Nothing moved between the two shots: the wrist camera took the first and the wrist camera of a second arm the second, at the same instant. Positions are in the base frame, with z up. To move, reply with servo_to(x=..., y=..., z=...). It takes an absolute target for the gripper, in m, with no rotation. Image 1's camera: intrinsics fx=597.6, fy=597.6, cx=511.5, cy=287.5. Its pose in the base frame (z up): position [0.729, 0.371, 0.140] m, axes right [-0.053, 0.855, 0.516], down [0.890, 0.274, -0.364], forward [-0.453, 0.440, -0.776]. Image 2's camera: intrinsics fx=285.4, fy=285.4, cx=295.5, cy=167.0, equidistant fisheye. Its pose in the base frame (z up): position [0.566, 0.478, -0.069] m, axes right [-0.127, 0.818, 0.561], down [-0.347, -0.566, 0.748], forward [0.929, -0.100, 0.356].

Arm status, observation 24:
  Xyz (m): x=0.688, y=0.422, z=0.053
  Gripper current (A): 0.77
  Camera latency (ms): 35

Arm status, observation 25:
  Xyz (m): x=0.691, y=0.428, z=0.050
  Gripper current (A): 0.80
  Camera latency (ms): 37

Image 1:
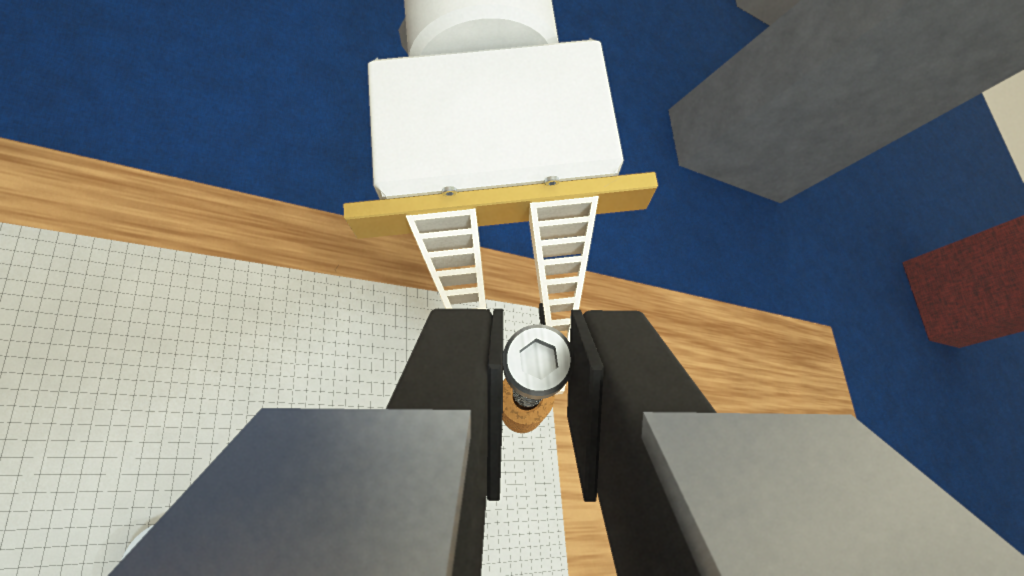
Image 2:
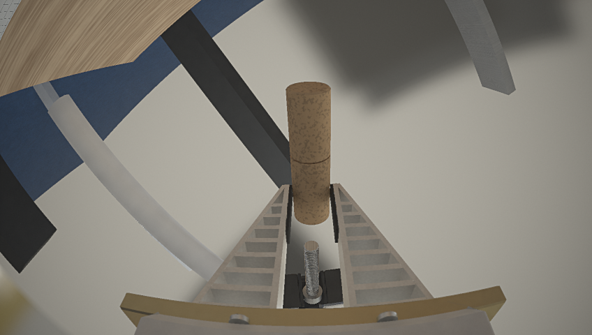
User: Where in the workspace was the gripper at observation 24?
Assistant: x=0.688, y=0.422, z=0.053
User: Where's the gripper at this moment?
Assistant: x=0.691, y=0.428, z=0.050
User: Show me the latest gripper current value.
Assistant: 0.80 A
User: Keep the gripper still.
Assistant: servo_to(x=0.691, y=0.428, z=0.050)
